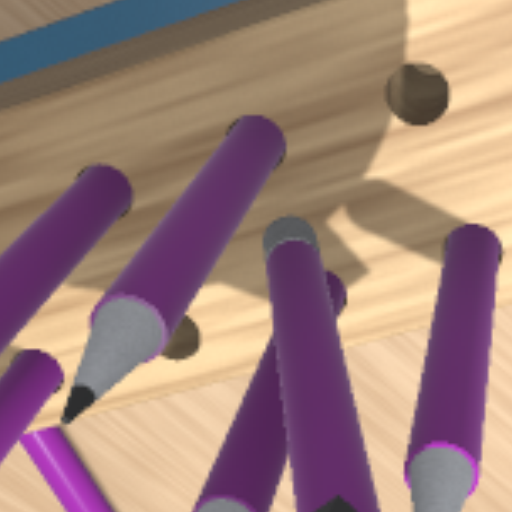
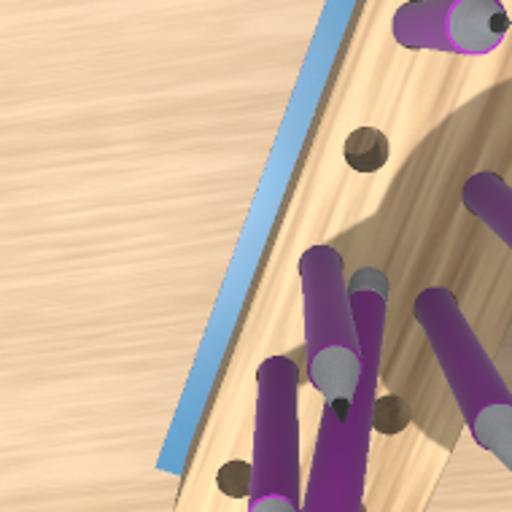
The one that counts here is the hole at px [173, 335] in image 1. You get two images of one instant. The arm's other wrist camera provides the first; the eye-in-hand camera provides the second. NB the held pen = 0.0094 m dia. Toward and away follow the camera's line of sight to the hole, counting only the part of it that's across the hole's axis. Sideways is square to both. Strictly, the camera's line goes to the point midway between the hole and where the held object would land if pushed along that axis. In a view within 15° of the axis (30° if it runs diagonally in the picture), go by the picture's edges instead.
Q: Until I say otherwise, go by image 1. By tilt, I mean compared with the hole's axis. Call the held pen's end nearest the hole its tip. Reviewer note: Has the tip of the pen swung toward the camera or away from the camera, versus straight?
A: The tip has swung 8.5° away from the camera.

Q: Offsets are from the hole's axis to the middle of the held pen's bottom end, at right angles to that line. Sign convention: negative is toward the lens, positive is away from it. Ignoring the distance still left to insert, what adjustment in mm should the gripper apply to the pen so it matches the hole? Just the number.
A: 30

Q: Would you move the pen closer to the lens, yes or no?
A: No

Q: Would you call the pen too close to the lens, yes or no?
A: Yes

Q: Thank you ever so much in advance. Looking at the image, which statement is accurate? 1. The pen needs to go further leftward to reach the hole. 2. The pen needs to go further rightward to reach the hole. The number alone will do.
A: 1

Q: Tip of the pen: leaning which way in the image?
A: Left

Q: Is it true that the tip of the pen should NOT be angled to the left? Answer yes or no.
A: yes

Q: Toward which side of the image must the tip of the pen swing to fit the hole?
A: Right
